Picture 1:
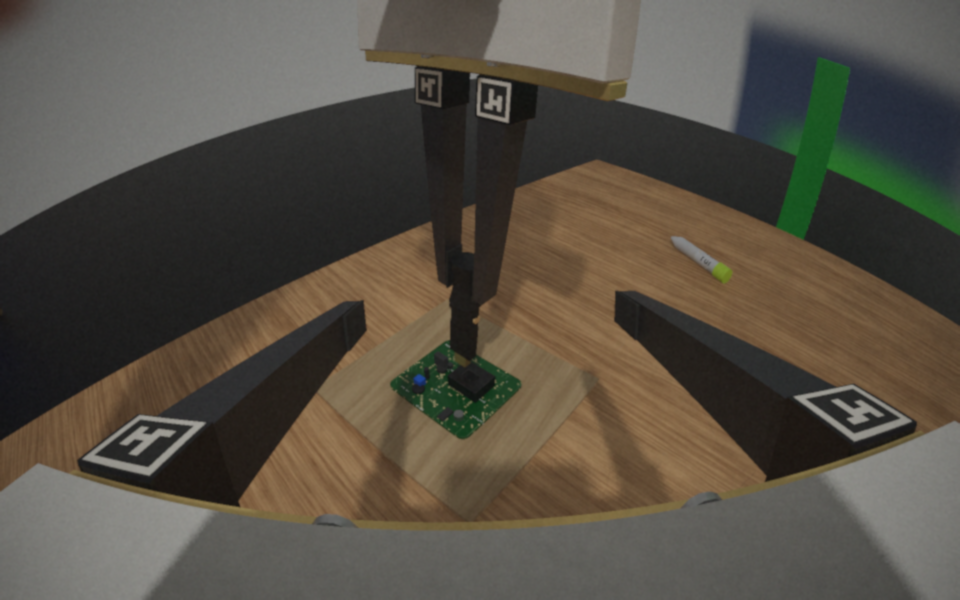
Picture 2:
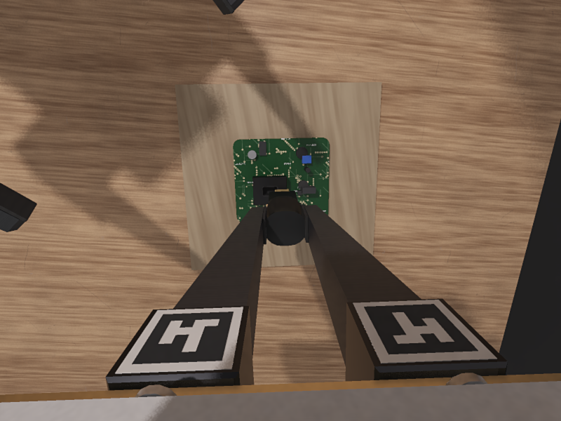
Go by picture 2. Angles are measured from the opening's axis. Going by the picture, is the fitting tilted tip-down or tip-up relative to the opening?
tip-up
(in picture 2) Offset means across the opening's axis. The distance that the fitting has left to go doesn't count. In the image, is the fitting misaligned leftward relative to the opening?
No
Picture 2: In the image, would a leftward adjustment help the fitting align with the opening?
Yes
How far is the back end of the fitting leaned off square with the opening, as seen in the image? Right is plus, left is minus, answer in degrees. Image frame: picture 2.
-3°
